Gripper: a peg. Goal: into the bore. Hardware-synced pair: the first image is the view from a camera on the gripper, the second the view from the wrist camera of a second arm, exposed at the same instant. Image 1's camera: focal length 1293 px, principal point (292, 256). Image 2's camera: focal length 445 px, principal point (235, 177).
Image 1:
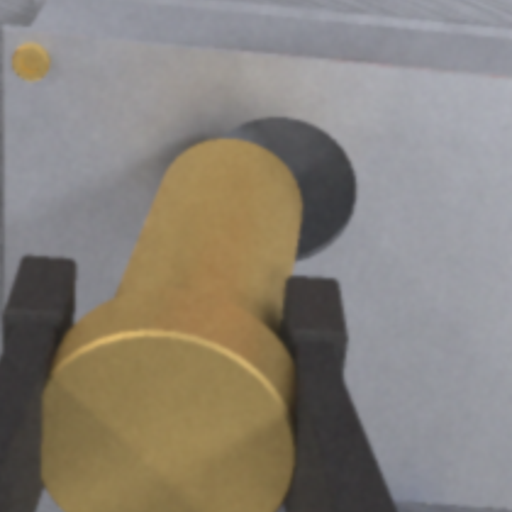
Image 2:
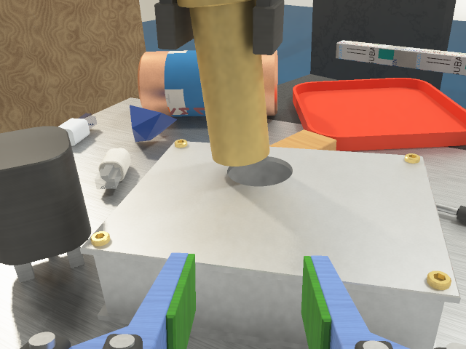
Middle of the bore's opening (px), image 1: (277, 192)
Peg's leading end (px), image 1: (229, 206)
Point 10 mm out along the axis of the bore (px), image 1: (276, 213)
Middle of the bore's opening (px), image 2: (259, 170)
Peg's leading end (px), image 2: (240, 153)
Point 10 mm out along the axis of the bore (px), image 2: (259, 150)
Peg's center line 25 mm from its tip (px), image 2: (234, 101)
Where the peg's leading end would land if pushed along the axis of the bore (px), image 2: (241, 169)
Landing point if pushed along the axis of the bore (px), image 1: (231, 189)
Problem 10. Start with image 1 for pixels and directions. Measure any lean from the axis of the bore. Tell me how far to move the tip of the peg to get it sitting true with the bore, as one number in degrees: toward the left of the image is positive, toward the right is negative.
4°
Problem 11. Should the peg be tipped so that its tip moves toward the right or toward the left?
Its tip should move toward the left.
